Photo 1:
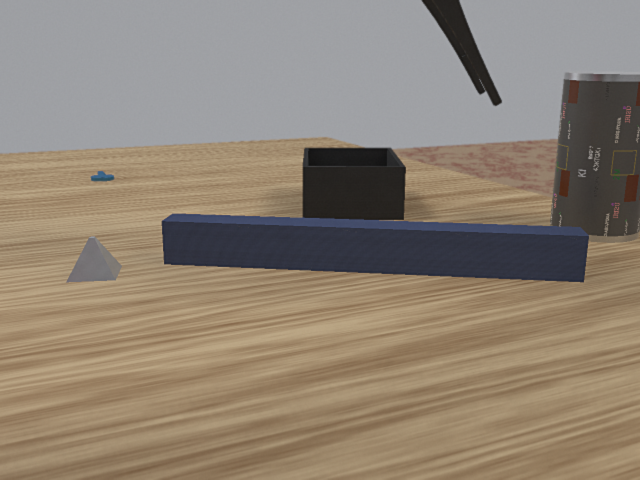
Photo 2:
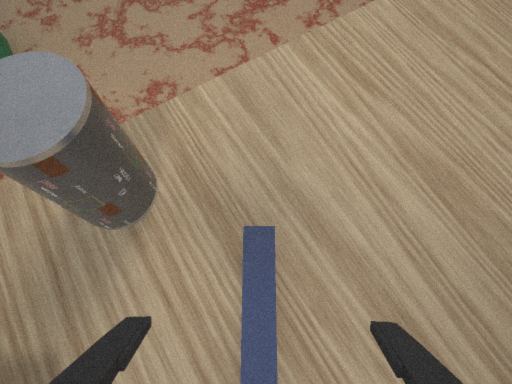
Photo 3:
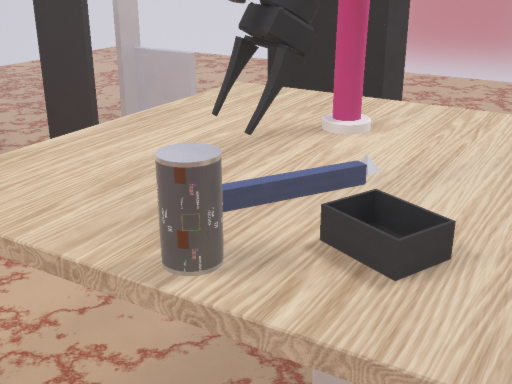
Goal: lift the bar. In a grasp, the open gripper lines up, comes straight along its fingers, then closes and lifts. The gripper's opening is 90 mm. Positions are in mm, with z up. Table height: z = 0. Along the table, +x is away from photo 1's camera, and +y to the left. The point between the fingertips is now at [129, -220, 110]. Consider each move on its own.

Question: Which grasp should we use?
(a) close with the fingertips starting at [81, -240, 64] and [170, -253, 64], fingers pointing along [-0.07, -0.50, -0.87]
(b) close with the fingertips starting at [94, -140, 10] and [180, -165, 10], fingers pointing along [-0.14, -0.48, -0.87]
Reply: (b)

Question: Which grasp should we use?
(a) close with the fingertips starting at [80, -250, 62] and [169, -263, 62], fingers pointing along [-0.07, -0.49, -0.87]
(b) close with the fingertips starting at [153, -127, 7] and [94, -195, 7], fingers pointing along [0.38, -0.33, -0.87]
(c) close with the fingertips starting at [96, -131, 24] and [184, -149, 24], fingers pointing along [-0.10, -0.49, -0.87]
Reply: (c)

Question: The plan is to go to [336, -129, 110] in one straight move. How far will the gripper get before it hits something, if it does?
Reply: All the way
